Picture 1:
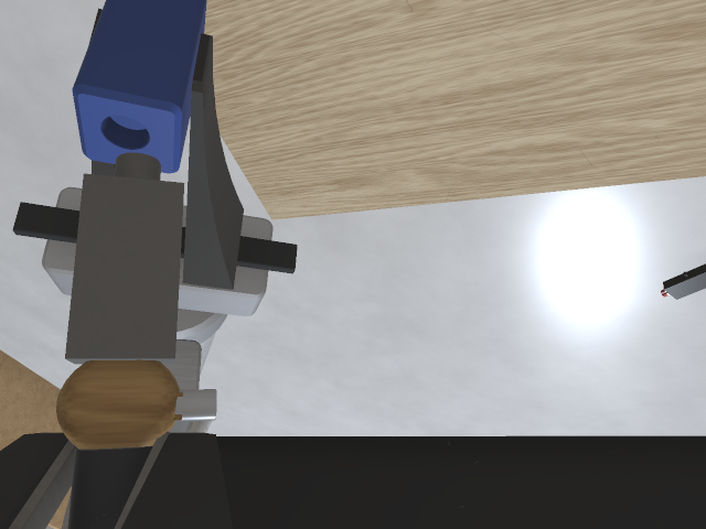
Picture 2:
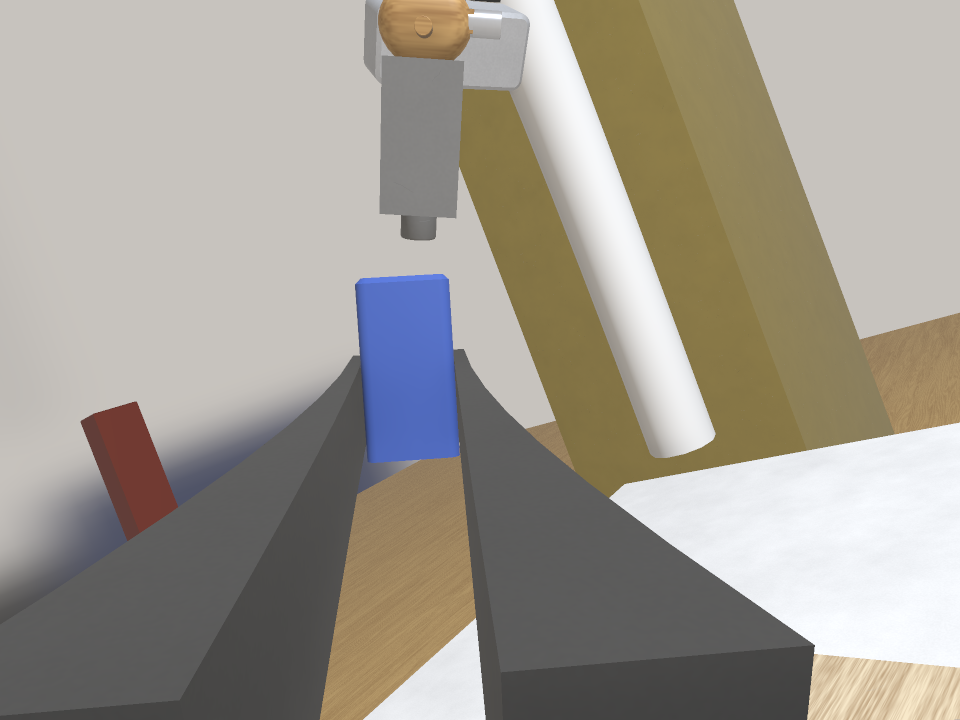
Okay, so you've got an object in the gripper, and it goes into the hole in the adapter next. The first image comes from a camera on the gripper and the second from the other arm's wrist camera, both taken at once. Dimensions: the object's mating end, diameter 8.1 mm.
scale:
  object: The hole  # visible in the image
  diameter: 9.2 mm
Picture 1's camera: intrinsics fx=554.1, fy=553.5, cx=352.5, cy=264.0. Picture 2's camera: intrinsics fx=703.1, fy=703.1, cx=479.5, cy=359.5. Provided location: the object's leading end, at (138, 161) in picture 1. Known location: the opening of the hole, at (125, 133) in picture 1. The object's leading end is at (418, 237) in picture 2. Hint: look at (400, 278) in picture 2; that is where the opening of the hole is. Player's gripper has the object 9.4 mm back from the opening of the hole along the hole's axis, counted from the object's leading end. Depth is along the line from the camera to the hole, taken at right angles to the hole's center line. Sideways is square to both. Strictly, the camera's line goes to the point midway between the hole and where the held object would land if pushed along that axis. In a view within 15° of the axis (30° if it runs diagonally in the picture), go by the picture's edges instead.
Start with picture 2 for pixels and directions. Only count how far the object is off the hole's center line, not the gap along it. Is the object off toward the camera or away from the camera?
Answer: away from the camera
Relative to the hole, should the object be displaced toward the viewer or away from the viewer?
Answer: Toward the viewer
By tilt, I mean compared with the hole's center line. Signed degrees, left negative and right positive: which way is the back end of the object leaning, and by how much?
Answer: +5°
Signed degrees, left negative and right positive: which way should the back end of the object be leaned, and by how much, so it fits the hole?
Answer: -5°
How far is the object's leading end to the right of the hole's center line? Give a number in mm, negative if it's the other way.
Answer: 4.6
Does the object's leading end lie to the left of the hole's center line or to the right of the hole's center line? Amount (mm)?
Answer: 4.6 mm right
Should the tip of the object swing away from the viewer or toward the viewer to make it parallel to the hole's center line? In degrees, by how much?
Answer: 17° toward
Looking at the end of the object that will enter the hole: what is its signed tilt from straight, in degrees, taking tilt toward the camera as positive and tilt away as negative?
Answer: -17°
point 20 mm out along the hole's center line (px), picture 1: (102, 212)
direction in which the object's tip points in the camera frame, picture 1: [-0.03, -0.97, 0.25]
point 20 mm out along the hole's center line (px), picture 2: (394, 189)
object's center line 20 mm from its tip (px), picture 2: (421, 146)
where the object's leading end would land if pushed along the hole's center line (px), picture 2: (420, 278)
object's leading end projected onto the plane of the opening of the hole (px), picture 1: (148, 126)
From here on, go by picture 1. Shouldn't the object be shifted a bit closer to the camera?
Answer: No
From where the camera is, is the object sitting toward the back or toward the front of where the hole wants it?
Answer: front
